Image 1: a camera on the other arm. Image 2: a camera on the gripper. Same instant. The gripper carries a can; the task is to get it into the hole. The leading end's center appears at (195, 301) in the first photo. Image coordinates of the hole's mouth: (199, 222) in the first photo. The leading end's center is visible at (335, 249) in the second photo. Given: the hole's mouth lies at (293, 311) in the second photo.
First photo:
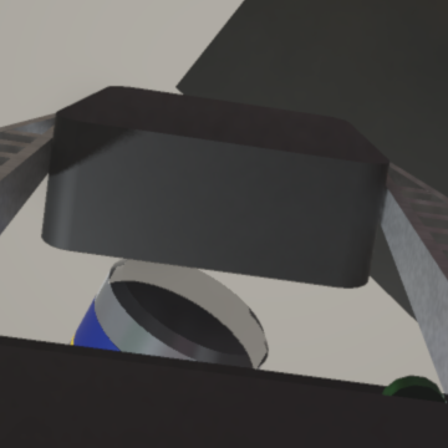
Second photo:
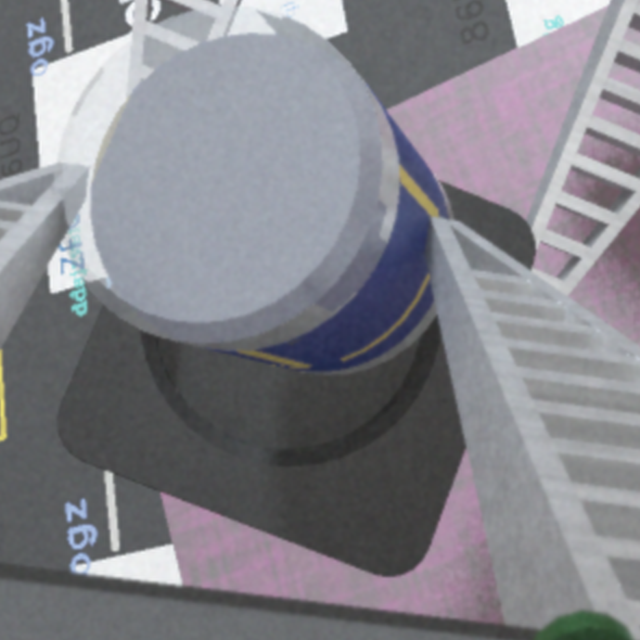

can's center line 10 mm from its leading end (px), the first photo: (172, 340)
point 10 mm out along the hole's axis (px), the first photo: (192, 264)
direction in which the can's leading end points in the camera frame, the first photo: [0.49, -0.86, -0.13]
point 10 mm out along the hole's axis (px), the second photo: (297, 310)
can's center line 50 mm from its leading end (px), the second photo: (227, 178)
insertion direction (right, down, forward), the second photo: [-0.11, 0.13, 0.98]
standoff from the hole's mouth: 14.0 mm
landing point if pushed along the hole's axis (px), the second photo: (327, 255)
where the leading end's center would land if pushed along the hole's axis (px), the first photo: (204, 237)
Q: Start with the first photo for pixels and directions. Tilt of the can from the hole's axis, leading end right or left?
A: right
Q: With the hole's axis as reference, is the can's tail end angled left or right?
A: left
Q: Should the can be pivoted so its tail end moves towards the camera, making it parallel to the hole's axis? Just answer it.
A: yes
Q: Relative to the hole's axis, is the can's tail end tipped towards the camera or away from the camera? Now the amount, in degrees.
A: away, 2°
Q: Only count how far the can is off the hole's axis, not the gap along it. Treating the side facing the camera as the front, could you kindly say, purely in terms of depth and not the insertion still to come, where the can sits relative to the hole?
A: In front of it
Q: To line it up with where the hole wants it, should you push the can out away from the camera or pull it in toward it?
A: Push out
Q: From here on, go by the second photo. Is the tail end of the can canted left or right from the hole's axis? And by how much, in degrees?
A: left, 20°
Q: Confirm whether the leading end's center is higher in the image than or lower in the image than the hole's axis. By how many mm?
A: higher, 9.1 mm
